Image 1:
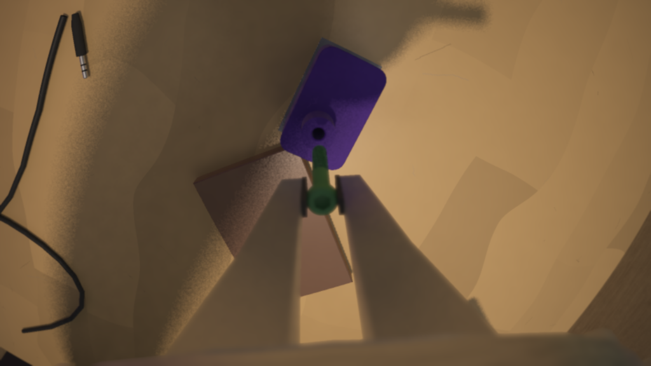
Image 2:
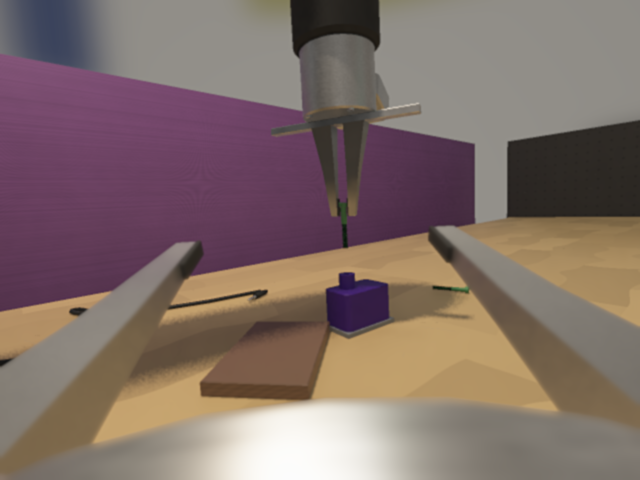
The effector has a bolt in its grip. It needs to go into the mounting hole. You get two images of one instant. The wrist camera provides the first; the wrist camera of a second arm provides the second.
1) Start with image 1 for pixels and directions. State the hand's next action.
It's lined up and straight, so guide it straight in.
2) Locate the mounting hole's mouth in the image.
(318, 134)
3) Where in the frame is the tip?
(319, 151)
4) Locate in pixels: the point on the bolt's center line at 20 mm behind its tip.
(320, 173)
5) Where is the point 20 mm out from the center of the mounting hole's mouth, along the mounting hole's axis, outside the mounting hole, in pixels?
(319, 149)
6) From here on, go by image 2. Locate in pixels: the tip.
(345, 248)
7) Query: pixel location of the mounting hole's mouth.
(346, 273)
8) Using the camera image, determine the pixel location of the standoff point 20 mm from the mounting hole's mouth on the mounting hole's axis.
(345, 250)
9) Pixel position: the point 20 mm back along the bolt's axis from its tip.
(344, 224)
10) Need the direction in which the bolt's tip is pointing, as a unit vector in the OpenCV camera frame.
[0.06, 0.99, 0.11]
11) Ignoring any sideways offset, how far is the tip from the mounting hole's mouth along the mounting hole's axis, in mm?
21.7 mm
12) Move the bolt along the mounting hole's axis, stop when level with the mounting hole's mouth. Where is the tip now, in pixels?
(346, 273)
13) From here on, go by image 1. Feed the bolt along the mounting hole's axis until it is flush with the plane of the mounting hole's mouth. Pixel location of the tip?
(318, 134)
